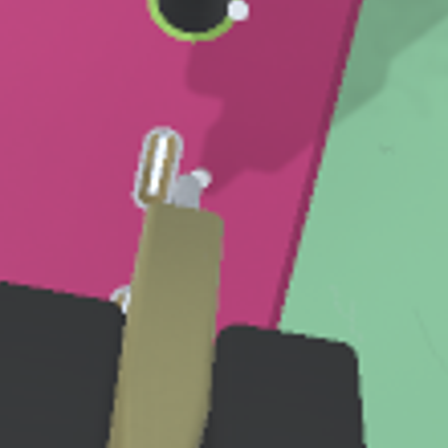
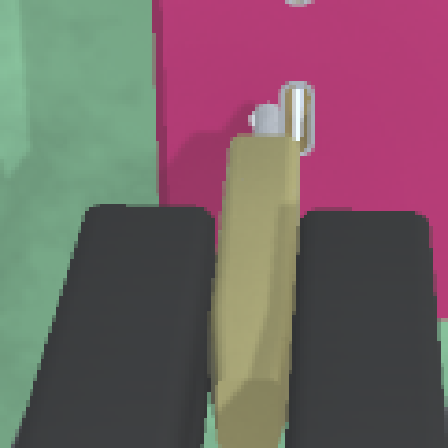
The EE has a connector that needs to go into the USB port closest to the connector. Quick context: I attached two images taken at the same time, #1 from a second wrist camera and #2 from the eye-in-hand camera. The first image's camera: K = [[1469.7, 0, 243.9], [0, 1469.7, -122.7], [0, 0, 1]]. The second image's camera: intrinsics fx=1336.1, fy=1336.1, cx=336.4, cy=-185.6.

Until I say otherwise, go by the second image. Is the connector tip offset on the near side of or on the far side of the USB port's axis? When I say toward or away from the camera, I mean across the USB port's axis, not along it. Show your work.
The second image: leading end at (267, 134), USB port at (297, 119)
The first image: leading end at (182, 209), USB port at (157, 169)
Let g be the gap along the axis, d the offset away from the second image's camera, and s the offset to the right in the second image
s ≈ -3.0 mm
In the second image it looks 1.8 mm out along the axis: 0.56 g + 0.83 d + 0.01 s = 1.8
In the first image it looks 3.4 mm out along the axis: 0.54 g - 0.84 d - 0.12 s = 3.4
Solving: g = 4.4 mm, d = -0.8 mm
=> near side
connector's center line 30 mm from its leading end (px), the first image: (154, 428)
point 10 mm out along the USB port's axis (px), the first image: (150, 229)
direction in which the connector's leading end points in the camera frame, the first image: [0.03, -0.34, 0.94]
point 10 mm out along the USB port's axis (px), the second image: (293, 175)
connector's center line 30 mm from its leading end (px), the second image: (253, 345)
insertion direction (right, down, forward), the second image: [0.01, -0.36, 0.93]
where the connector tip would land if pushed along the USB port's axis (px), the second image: (270, 110)
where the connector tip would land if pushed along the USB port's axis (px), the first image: (185, 183)
